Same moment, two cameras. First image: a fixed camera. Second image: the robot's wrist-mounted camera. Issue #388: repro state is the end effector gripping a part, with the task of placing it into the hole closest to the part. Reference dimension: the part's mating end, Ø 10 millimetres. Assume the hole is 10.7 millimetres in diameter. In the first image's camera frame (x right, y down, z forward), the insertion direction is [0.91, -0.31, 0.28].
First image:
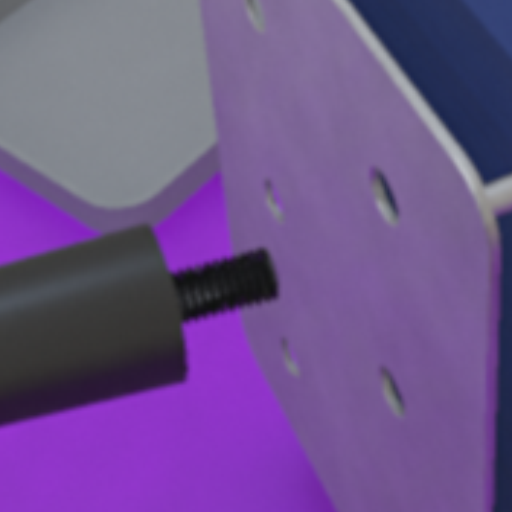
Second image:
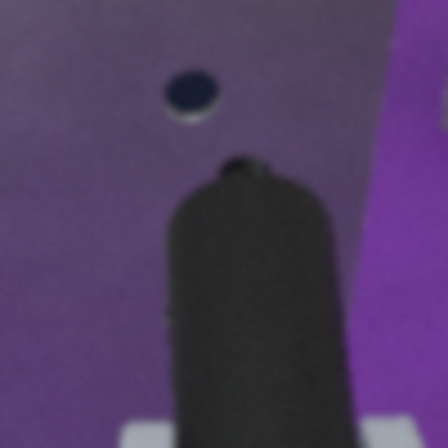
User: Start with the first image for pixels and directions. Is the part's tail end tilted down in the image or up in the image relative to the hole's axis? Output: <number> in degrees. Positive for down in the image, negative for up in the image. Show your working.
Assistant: Tip at (271, 273)
30 mm back along its center line: (103, 318)
If it were straight, that would be at (109, 337)
The difference has a component of 20.1 px up in the image
At about 6.0 px/mm, that's 20.1 / 6.0 = 3.4 mm
Its tail end leans asin(3.4 / 30) = 7° that way, so its tip points down in the image
Final answer: -7
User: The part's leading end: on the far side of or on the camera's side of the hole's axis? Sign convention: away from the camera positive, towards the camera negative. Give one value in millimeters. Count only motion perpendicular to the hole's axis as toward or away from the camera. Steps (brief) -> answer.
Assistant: The first image: tip at (271, 273), hole at (384, 196)
The second image: tip at (243, 176), hole at (192, 95)
Let g be the gap along the axis, d the offset away from the first image's camera, and s the offset downward in the first image
s ≈ 5.3 mm
In the first image it looks 23.2 mm out along the axis: 0.96 g + 0.29 d = 23.2
In the second image it looks 6.6 mm across the axis (right is positive): -0.74 d + 0.68 s = 6.6
Solving: g = 25.4 mm, d = -4.0 mm
Final answer: -4.0
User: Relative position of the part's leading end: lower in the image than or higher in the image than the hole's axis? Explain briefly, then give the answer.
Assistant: Tip at (271, 273), hole at (384, 196)
Gap along the axis ≈ 25.4 mm
Pushed straight in, it lands at (401, 221)
Its miss has a component of 30.0 px down in the image
Scale that way ≈ 5.64 px/mm
Offset = 30.0 / 5.64 = 5.3 mm
Final answer: Lower
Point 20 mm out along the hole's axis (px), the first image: (283, 235)
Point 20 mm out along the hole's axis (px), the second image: (202, 159)
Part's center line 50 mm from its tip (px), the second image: (259, 372)
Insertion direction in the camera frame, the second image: [-0.06, -0.70, 0.71]
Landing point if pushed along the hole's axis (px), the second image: (226, 94)
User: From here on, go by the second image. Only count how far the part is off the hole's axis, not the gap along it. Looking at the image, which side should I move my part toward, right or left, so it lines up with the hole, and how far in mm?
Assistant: Left, 6.5 mm
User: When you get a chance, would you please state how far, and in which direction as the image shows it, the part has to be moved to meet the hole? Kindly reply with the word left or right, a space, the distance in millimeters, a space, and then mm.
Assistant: left 6.5 mm
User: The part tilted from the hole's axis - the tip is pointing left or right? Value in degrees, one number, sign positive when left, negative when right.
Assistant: -4
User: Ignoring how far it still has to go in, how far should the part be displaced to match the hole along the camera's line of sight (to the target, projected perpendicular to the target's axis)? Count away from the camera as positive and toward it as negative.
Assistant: -1.3 mm
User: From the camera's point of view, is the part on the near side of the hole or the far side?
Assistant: The far side.
